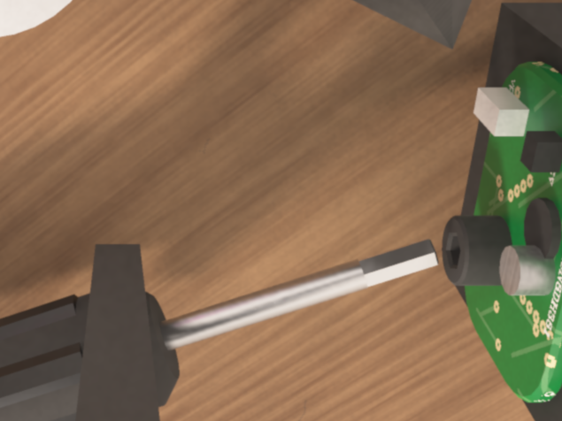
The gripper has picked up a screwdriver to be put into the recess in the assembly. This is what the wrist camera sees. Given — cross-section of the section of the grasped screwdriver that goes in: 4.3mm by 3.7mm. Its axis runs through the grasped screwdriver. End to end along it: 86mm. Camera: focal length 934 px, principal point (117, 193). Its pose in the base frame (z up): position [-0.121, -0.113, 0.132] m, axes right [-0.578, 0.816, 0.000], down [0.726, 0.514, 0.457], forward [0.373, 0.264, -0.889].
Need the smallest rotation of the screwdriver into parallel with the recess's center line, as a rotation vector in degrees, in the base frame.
[0, 0, -21]
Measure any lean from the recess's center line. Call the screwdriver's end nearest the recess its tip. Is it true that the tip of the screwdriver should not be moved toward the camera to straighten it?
Yes
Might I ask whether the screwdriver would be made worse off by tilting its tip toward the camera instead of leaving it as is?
Yes
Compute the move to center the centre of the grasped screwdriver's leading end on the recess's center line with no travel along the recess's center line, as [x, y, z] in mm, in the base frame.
[0.0, 0.0, 0.1]
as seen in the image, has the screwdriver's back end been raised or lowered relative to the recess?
it's been lowered.
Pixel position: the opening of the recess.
(453, 250)
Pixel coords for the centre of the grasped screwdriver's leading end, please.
(433, 250)
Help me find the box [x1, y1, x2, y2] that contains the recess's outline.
[447, 235, 458, 265]
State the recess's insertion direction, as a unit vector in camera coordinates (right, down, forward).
[1.00, 0.00, 0.00]
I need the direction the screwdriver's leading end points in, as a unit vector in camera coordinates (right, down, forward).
[0.93, -0.32, -0.16]
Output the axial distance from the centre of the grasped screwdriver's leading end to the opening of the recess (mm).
2.6
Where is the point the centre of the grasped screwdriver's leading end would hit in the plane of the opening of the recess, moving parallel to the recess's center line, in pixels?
(452, 250)
